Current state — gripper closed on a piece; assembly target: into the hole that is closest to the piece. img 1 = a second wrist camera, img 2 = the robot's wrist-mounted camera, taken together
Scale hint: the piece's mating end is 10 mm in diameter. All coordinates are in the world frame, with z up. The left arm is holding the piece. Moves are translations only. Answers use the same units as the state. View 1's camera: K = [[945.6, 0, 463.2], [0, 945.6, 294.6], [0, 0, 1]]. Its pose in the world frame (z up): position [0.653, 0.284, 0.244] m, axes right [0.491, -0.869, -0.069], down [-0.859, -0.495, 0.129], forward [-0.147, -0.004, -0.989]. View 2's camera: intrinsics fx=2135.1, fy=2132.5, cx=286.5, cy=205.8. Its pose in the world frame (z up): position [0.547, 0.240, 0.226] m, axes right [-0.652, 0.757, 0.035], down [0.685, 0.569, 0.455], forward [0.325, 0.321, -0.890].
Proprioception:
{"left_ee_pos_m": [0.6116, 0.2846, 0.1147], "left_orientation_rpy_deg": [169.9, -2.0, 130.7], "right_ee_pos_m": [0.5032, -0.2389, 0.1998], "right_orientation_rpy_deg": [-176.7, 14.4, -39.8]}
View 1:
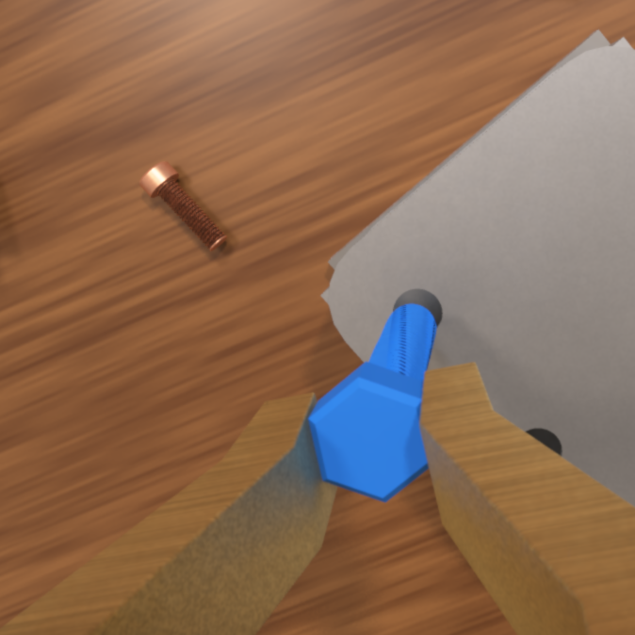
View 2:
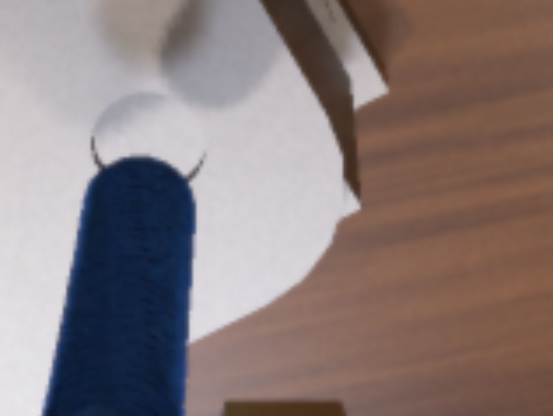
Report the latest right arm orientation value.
[-176.7, 14.4, -39.8]
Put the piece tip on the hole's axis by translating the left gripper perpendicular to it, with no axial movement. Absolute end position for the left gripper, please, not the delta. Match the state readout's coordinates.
[0.6116, 0.2844, 0.1147]
